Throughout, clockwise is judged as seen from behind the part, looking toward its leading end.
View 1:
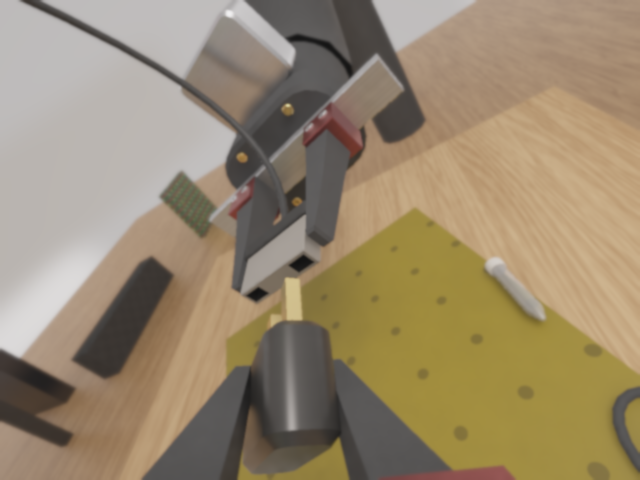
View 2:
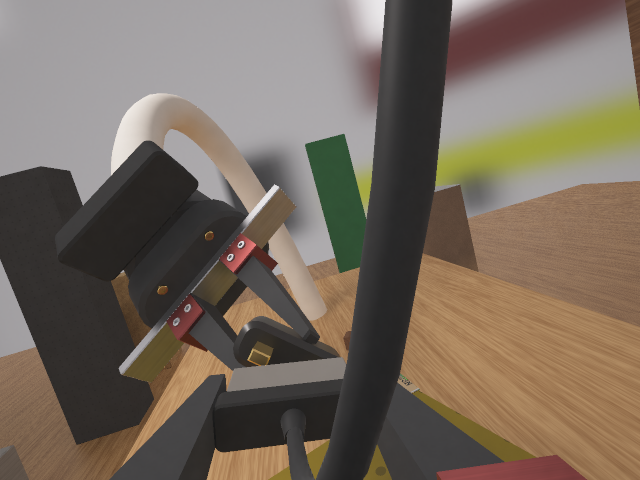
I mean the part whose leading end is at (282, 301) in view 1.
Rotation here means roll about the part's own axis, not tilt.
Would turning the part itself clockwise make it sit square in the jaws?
No
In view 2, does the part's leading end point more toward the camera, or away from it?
Toward
